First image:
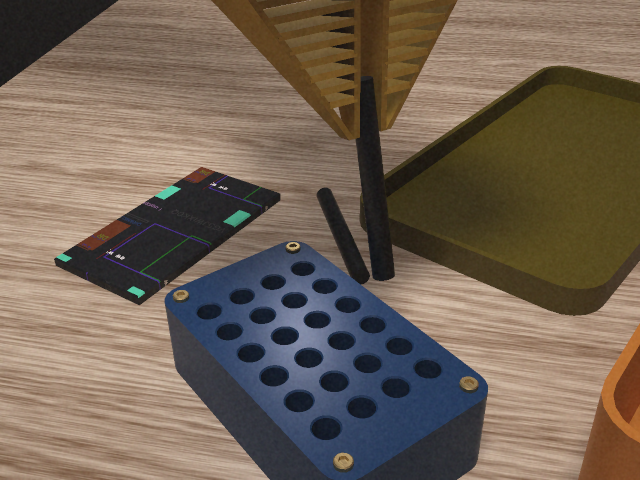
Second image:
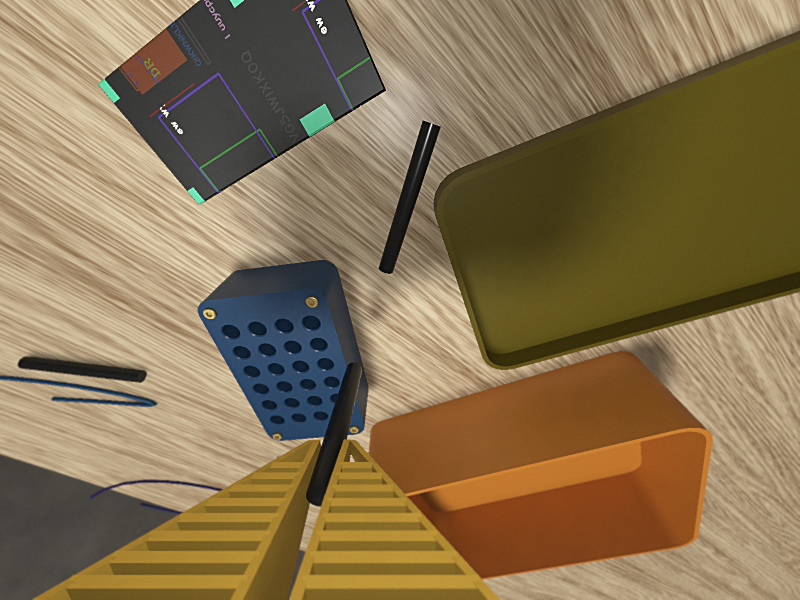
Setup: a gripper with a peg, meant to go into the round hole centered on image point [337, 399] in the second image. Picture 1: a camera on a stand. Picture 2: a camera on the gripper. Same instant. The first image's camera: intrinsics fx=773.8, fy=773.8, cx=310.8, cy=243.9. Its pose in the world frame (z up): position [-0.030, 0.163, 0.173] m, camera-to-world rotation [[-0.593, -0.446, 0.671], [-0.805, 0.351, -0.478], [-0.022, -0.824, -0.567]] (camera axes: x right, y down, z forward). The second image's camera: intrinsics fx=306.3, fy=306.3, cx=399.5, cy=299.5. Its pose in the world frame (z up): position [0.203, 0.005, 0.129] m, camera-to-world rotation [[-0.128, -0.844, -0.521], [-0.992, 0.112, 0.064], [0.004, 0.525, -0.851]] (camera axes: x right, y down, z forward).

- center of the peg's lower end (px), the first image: (383, 275)
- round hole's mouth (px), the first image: (399, 345)
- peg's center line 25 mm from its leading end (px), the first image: (374, 198)
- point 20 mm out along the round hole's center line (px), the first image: (402, 288)
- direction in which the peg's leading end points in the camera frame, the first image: [0.14, 0.91, 0.38]
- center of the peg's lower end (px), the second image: (354, 369)
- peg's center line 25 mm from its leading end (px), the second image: (344, 405)
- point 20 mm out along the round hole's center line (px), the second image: (329, 436)
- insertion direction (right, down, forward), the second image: [0.00, -0.53, 0.85]
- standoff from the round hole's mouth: 4.5 mm
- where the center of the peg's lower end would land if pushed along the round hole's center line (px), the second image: (355, 362)
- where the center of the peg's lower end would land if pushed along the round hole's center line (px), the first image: (383, 287)
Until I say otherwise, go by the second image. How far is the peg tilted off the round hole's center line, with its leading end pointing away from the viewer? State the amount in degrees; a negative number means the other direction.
13
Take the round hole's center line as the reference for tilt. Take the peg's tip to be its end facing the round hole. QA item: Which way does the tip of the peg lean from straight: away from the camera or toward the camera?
The tip leans 13° away from the camera.
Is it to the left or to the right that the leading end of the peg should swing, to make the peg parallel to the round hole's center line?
left
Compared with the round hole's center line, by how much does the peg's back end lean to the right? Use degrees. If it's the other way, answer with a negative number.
-3
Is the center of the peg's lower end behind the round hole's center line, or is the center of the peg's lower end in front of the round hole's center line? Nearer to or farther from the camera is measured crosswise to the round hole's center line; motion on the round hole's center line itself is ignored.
in front
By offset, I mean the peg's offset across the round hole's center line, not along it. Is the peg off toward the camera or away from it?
toward
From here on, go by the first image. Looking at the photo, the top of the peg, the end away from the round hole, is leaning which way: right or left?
left
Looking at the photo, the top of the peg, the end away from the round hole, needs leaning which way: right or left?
right
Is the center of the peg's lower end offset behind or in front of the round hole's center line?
behind
